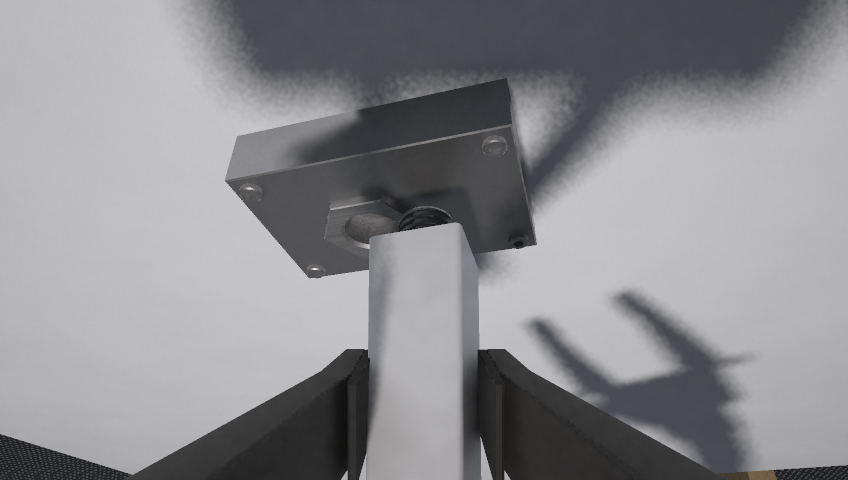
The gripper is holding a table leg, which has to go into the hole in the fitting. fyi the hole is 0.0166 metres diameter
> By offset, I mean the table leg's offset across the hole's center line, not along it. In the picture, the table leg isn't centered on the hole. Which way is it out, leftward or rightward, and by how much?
Rightward, 16.2 mm

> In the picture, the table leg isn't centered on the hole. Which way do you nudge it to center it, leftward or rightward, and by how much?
Leftward, 16.2 mm

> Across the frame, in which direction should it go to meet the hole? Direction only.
left

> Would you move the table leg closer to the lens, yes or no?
No
